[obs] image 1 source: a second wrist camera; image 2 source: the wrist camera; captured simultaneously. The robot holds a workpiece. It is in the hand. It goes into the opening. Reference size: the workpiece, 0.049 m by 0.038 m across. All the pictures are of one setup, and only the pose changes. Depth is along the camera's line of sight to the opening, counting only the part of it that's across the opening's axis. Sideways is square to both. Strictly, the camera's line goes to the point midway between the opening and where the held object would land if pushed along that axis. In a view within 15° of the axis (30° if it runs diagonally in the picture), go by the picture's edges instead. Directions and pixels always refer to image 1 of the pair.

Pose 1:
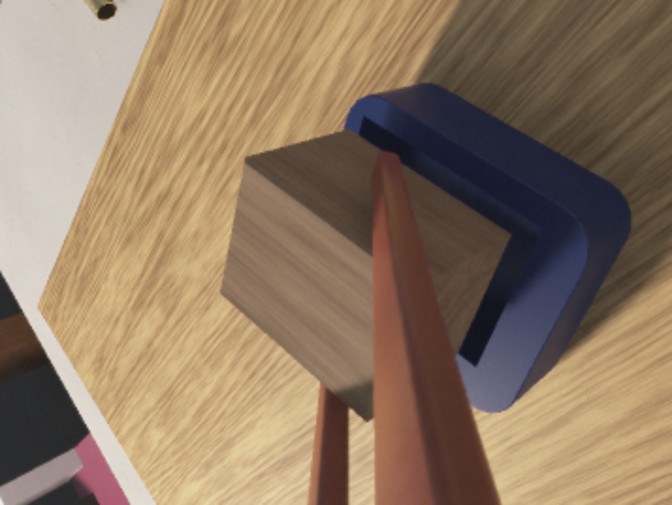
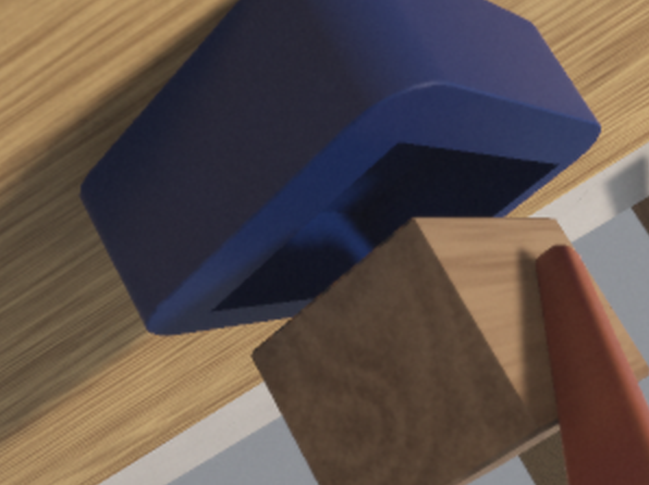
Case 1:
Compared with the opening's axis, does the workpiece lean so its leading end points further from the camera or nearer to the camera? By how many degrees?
0°

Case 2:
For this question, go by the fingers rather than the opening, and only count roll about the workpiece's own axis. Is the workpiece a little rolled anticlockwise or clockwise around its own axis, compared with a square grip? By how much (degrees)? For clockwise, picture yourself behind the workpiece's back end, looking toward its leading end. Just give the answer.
0°

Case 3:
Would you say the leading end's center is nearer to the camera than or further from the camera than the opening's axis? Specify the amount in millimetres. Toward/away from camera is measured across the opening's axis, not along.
nearer, 2 mm

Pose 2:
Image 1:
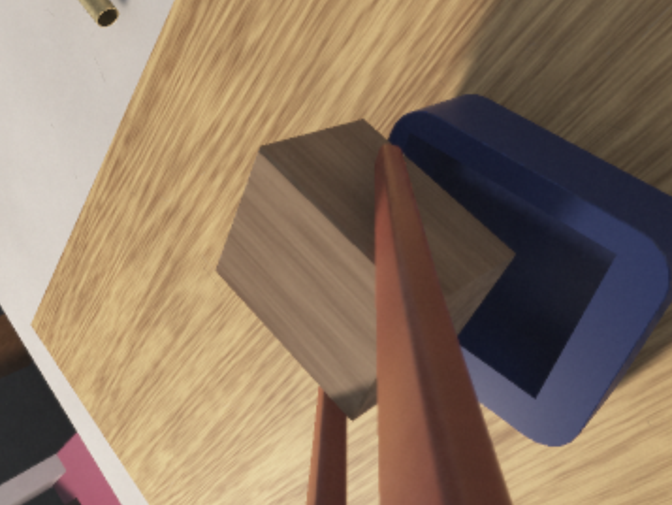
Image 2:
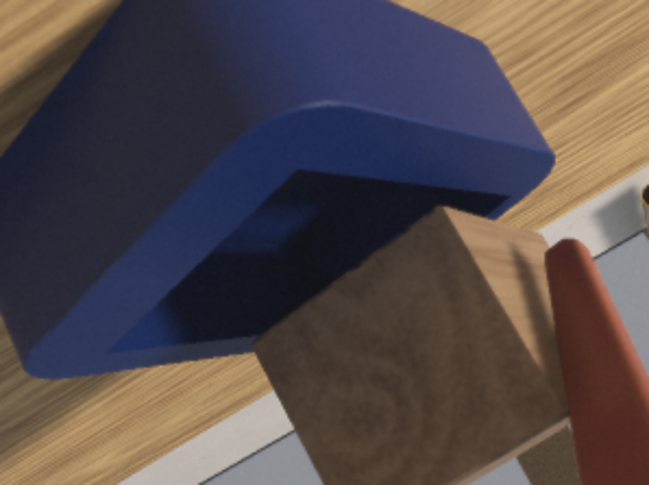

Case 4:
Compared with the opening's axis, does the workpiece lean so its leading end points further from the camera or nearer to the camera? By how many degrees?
nearer, 1°

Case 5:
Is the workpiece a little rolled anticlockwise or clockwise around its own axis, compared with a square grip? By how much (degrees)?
clockwise, 10°

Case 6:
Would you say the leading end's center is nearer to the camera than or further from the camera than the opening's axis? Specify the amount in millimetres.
further, 10 mm

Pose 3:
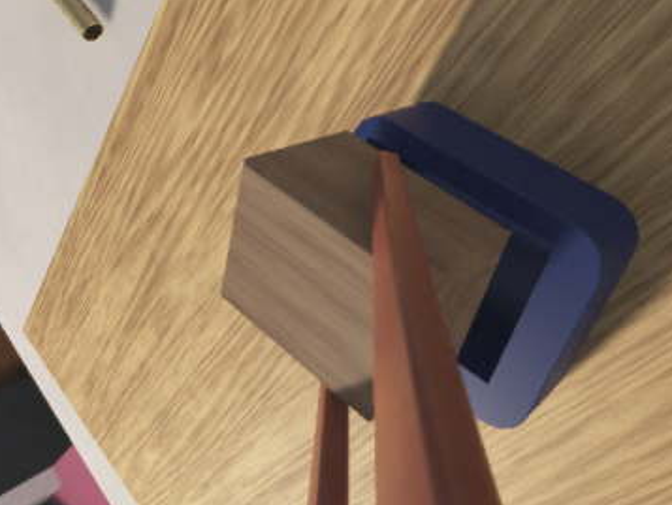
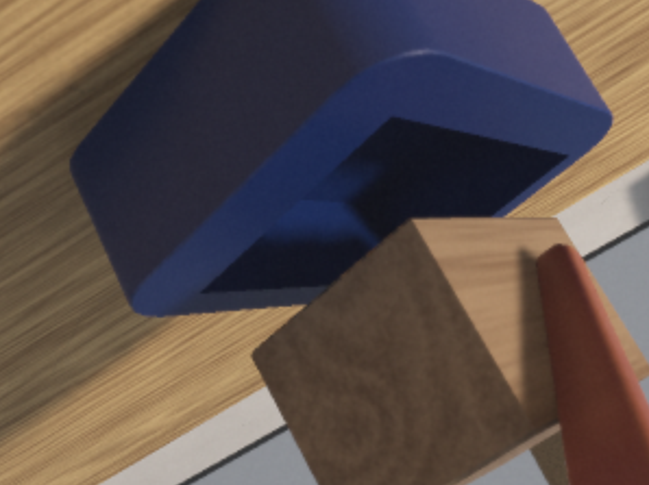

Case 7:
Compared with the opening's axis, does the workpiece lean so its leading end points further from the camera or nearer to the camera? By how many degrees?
nearer, 2°

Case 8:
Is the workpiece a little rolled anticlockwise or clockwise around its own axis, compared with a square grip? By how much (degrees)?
anticlockwise, 1°

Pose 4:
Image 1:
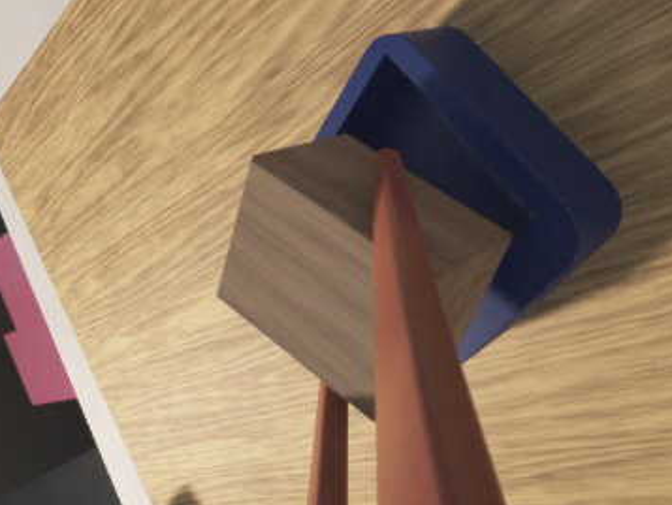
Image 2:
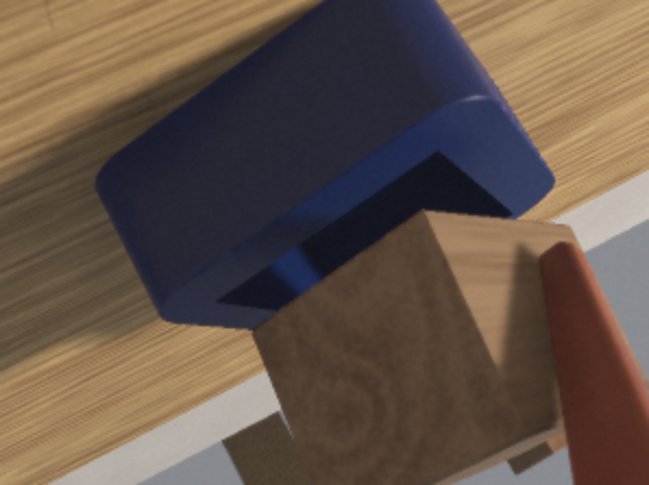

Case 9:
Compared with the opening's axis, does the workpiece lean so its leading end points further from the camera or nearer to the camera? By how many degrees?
further, 5°

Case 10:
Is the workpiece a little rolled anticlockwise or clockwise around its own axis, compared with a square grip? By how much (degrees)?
0°
